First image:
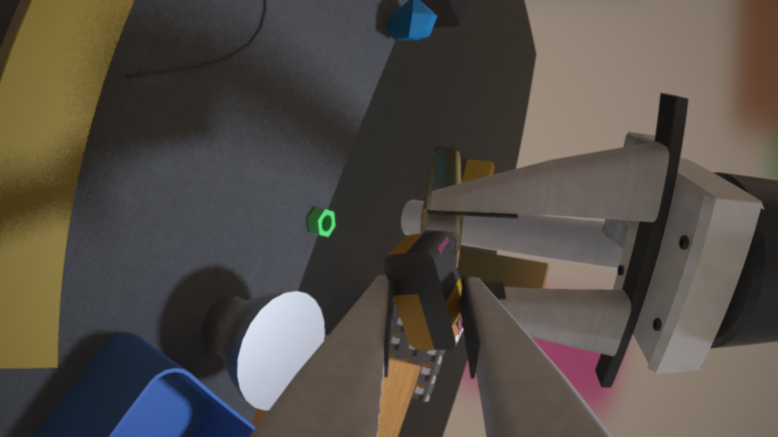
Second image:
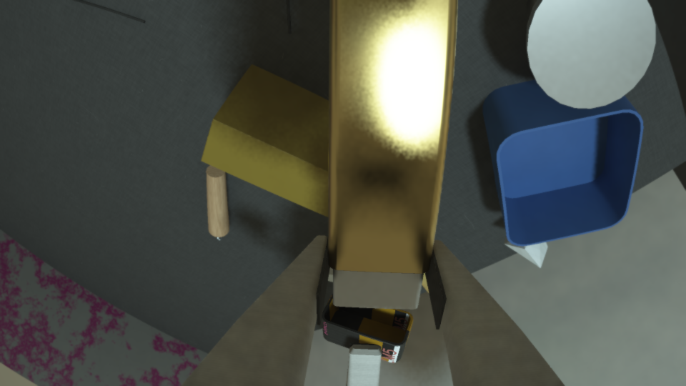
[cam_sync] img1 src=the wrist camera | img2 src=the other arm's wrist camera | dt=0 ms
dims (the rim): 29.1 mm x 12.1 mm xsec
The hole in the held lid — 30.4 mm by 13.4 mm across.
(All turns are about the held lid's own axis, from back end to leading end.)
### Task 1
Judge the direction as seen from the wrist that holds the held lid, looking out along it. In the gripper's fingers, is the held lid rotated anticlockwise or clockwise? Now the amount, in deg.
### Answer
anticlockwise, 18.4 degrees
